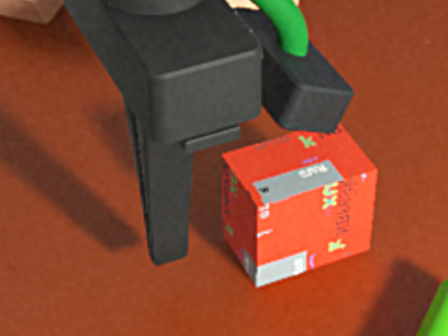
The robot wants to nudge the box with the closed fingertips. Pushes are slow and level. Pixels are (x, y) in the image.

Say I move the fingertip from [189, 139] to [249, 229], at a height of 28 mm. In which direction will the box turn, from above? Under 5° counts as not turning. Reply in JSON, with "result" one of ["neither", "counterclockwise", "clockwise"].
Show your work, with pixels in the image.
In the image, it goes mostly down.
The center of mass is at [297, 203].
The push's line passes left of the center of mass.
Pushing down, left of the center of mass, turns it counterclockwise.
Answer: {"result": "counterclockwise"}
